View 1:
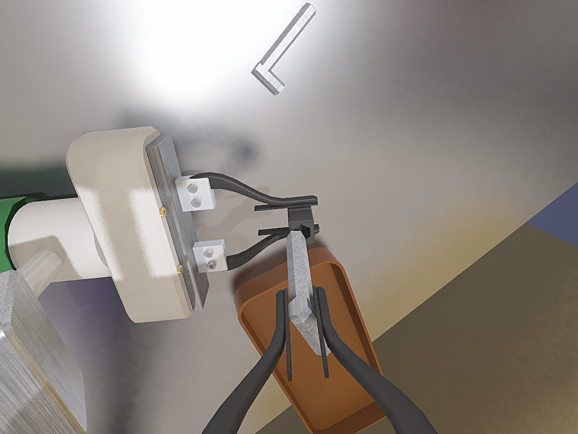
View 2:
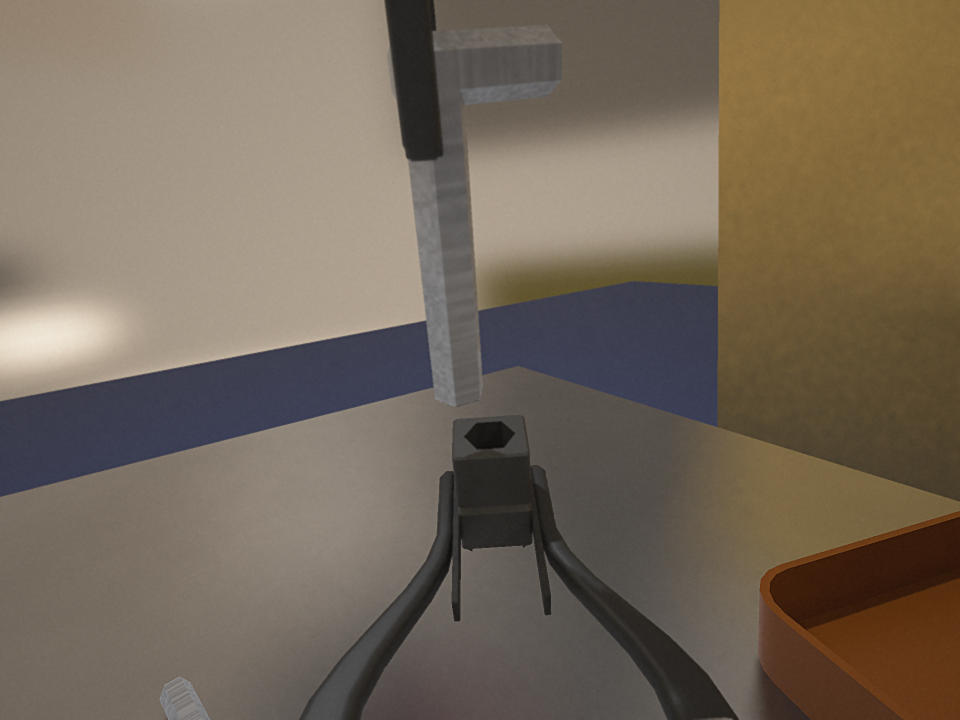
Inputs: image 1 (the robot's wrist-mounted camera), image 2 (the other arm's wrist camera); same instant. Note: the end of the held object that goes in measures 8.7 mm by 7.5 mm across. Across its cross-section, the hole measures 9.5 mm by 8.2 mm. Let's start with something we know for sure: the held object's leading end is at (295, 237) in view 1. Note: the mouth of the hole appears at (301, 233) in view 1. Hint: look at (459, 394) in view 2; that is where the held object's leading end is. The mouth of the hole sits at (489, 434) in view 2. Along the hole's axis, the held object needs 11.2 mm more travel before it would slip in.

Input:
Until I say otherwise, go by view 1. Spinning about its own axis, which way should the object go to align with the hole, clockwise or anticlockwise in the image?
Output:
It should go clockwise.
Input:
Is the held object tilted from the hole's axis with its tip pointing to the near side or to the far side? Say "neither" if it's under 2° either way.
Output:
neither
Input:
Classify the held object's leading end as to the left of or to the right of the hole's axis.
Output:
Left
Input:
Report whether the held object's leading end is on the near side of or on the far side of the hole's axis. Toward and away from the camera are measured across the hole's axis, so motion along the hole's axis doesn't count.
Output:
Near side
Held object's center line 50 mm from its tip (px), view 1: (303, 317)
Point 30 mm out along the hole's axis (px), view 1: (306, 269)
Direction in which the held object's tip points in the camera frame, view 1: [-0.03, -0.47, 0.88]
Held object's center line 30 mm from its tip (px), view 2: (443, 217)
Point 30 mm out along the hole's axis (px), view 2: (478, 280)
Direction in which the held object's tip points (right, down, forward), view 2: [0.06, 0.87, 0.48]
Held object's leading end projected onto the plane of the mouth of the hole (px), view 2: (464, 447)
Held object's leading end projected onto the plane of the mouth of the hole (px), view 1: (294, 225)
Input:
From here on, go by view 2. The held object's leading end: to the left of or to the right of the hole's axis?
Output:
Left
